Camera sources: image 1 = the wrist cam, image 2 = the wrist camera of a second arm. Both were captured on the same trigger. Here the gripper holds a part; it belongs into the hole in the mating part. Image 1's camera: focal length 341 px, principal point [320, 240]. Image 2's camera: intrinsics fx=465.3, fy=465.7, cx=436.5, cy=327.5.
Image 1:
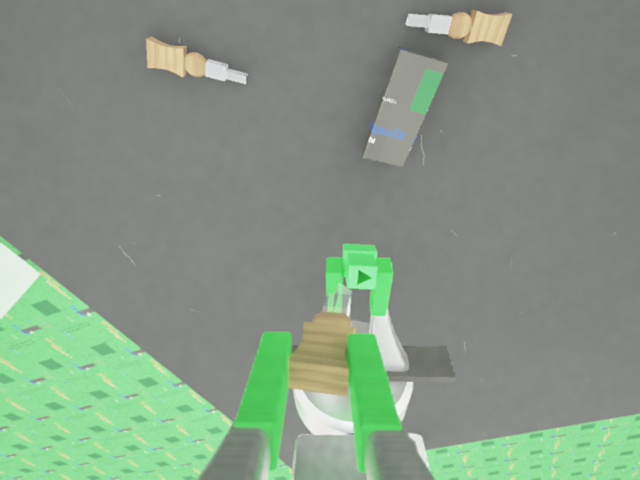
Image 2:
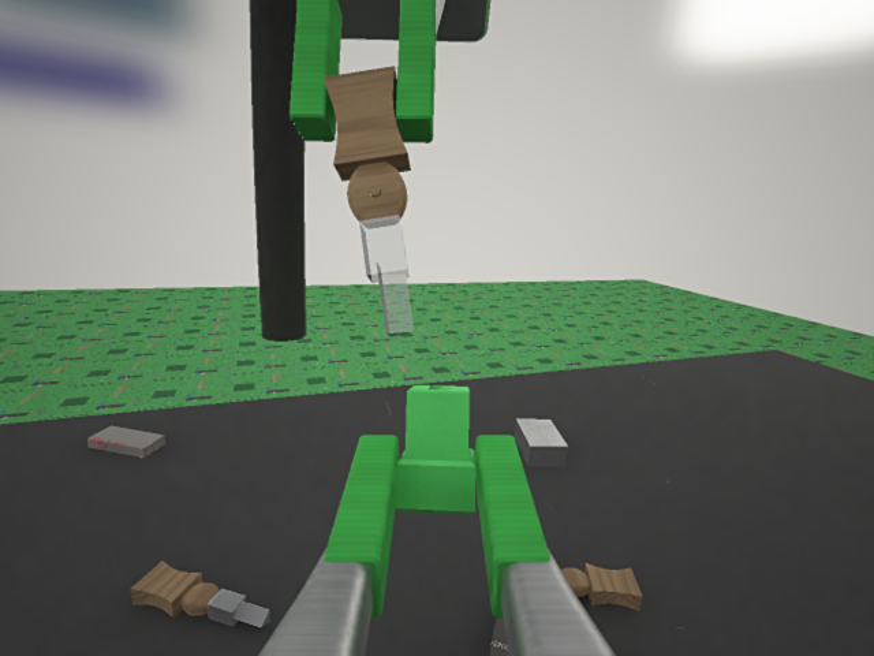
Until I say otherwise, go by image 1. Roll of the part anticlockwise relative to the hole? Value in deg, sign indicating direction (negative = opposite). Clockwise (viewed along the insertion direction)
+2

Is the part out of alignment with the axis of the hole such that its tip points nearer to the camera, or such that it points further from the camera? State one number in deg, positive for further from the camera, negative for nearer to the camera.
+7

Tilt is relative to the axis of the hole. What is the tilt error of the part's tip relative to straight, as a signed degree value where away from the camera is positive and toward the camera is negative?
+7°

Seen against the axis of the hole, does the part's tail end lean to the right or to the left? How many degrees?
Left, 9°

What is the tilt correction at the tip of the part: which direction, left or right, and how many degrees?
Left, 9°

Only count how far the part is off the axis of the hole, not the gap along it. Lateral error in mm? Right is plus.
-9.3 mm

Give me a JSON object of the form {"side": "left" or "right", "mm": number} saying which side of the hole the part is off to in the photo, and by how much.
{"side": "left", "mm": 9.3}
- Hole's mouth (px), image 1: [362, 277]
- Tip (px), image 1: [343, 289]
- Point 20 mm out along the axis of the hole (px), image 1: [368, 300]
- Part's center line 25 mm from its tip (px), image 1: [334, 316]
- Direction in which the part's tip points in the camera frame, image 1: [0.18, -0.24, 0.95]
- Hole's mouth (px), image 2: [439, 388]
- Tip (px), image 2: [396, 334]
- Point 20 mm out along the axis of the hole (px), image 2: [441, 294]
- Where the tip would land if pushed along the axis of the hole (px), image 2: [395, 387]
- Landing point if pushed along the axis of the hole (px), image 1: [341, 277]

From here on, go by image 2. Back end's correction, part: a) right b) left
a

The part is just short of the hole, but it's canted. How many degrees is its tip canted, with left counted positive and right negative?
-10°
